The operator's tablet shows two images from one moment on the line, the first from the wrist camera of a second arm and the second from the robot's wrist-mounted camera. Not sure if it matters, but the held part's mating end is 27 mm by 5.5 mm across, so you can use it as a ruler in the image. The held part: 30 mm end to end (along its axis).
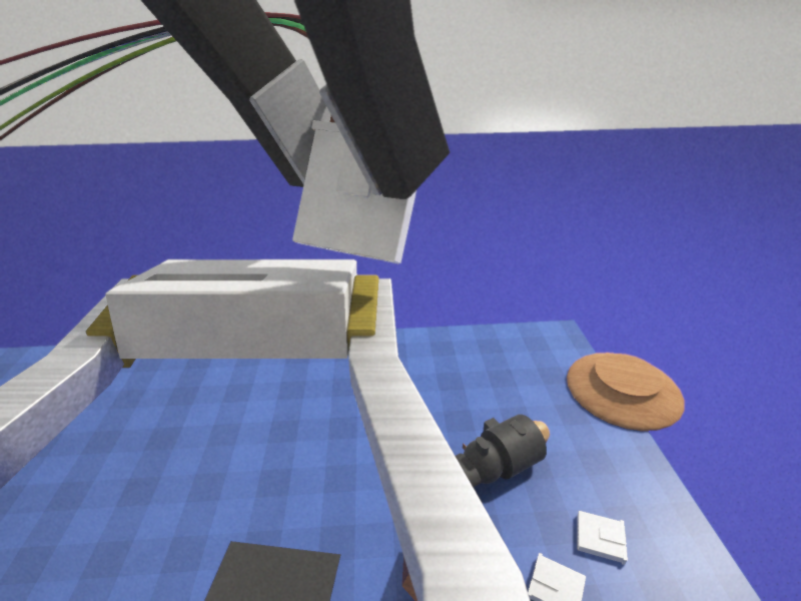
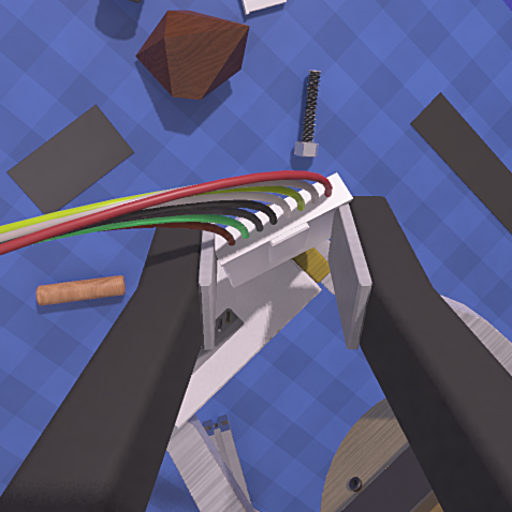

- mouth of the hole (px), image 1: (207, 277)
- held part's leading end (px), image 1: (345, 252)
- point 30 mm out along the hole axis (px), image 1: (188, 143)
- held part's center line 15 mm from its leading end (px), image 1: (358, 192)
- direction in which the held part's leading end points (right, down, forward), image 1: [-0.21, 0.98, 0.03]
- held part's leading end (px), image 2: (277, 253)
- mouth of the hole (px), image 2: (198, 352)
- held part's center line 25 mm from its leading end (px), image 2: (279, 224)
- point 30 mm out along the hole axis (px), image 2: (187, 402)
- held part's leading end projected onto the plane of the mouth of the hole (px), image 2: (275, 250)
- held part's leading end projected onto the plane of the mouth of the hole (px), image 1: (346, 271)

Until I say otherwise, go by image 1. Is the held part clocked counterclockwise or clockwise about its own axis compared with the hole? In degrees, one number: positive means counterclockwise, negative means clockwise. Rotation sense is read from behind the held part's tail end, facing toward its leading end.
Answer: -17.1

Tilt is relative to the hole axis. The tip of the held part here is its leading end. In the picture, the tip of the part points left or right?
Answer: left

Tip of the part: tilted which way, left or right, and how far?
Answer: 16.5° to the left

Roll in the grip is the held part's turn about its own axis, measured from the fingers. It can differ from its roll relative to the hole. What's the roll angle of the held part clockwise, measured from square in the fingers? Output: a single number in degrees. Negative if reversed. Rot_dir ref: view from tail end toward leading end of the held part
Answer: -26.7

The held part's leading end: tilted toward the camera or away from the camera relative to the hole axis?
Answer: toward

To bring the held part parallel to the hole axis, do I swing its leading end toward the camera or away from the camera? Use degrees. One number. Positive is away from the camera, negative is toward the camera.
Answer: 13.8

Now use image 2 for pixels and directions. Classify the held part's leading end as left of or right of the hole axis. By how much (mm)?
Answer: right, 20 mm

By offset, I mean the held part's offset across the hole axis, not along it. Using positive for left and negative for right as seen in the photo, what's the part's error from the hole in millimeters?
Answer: -20 mm
